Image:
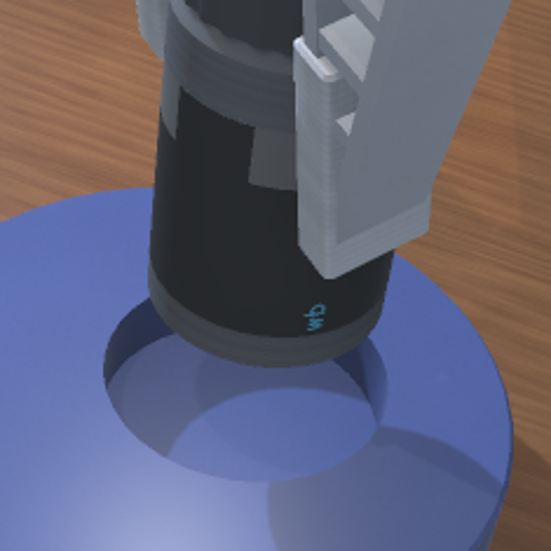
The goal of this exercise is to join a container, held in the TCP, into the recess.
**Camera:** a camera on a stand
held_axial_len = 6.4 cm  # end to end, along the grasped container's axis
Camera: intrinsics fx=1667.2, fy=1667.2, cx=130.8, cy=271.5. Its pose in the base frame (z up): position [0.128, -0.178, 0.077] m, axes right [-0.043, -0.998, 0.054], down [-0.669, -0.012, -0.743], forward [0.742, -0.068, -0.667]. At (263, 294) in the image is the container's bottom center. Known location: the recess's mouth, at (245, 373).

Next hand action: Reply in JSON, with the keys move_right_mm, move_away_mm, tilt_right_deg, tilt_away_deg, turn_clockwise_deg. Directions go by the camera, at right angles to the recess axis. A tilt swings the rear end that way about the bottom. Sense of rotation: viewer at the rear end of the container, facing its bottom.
{"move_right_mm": -1.0, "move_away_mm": 1.2, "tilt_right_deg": 0, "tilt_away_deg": 0, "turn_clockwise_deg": 0}

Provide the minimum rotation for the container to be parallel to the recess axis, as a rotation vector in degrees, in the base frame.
[0, 0, 0]

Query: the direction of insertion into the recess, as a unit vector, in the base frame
[0.00, 0.00, -1.00]

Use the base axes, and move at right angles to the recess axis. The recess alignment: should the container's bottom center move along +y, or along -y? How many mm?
0.7 mm +y

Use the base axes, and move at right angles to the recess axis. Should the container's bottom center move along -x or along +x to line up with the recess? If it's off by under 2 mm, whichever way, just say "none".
none

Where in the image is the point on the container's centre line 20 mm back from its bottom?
(279, 185)

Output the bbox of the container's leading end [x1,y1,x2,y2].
[160, 228, 367, 367]

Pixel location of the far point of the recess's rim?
(259, 279)

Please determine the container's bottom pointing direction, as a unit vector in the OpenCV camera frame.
[-0.05, 0.75, 0.66]

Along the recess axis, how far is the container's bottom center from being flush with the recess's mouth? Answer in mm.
17.4 mm

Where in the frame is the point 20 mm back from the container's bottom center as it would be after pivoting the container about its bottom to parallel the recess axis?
(279, 186)

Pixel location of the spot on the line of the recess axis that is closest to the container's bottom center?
(257, 288)

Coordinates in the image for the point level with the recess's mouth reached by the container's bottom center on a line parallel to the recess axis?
(251, 379)
